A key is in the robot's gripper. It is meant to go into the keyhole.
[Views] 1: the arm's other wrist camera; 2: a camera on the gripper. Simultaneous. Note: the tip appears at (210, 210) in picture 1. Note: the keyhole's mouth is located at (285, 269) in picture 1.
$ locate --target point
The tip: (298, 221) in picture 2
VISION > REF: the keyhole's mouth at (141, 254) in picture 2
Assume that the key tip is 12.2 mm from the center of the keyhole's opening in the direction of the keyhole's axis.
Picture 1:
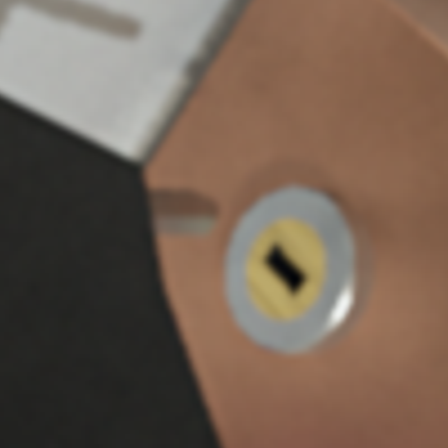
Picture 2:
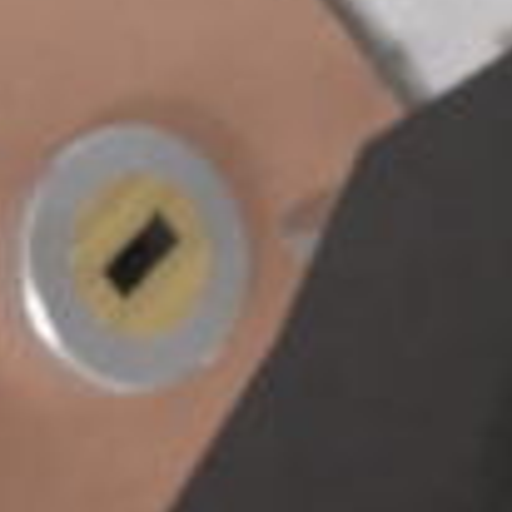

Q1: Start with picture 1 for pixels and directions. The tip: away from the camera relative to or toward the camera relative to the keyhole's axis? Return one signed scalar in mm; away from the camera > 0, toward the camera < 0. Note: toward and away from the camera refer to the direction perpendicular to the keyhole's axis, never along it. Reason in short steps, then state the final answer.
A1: Picture 1: tip at (210, 210), keyhole at (285, 269)
Picture 2: tip at (298, 221), keyhole at (141, 254)
Let g be the gap along the axis, d the offset away from picture 1's camera, and s the offset downward in picture 1
s ≈ -5.7 mm
In picture 1 it looks 9.4 mm out along the axis: 0.65 g + 0.76 d + 0.02 s = 9.4
In picture 2 it looks 1.1 mm across the axis (down is positive): -0.86 d - 0.51 s = 1.1
Solving: g = 12.2 mm, d = 2.1 mm
=> 2.1
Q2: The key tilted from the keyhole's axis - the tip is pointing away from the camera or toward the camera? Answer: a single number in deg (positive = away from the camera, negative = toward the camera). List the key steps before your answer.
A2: Tip at (210, 210)
10 mm back along its center line: (157, 207)
If it were straight, that would be at (149, 200)
The difference has a component of 8.3 px toward the camera
At about 6.36 px/mm, that's 8.3 / 6.36 = 1.3 mm
Its rear end leans asin(1.3 / 10) = 7° that way, so its tip points away from the camera
=> 7
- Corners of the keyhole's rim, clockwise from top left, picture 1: (275, 240), (309, 277), (295, 298), (261, 260)
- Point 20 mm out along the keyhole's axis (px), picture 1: (169, 254)
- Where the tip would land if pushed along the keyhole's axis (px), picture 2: (208, 248)
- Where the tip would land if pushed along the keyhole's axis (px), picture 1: (278, 220)
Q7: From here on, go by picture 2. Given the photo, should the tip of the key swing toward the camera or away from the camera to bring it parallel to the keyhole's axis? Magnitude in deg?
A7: Toward, 8°
